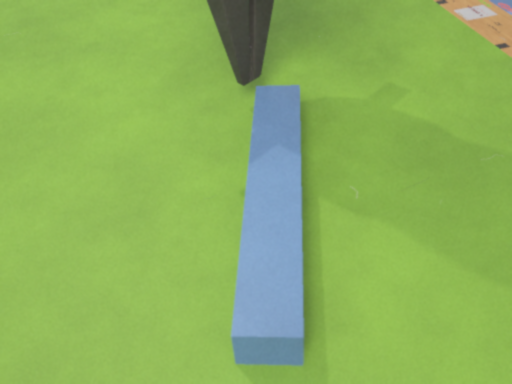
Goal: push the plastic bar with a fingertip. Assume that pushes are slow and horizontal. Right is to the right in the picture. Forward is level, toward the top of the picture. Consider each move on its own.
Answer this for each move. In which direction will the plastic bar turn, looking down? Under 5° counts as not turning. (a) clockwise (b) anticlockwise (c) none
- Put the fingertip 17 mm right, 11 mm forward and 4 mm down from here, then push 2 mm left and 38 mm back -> c
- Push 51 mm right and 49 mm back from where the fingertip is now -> a
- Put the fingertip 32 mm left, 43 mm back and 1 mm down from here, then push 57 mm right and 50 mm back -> a
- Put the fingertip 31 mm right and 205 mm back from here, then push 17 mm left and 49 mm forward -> c
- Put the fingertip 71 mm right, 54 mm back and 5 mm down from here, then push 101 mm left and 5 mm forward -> b
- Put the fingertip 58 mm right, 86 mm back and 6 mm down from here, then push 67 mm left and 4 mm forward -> b
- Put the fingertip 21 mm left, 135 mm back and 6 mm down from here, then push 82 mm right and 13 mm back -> b
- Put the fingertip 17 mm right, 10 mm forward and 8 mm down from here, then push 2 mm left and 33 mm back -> c
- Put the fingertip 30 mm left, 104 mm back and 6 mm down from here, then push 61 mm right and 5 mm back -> b
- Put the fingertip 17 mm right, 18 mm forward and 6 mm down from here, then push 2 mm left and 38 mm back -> c
